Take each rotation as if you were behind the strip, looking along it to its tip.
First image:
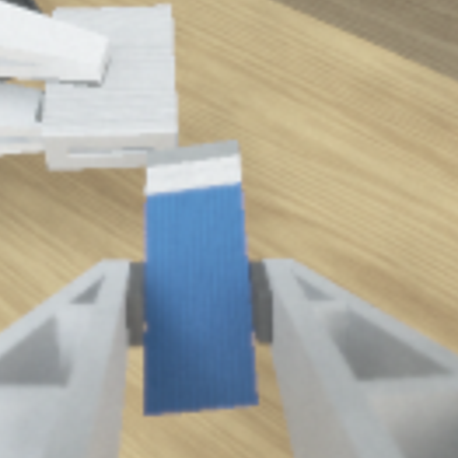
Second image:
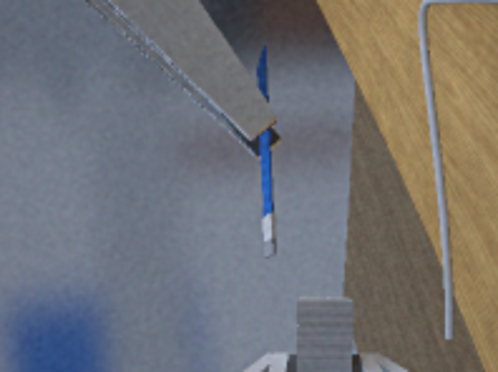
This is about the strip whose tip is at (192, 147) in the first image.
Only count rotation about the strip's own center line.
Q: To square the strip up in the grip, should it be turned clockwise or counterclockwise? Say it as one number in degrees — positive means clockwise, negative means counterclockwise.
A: 11

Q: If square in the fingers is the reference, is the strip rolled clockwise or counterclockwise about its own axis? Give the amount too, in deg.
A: counterclockwise, 11 deg
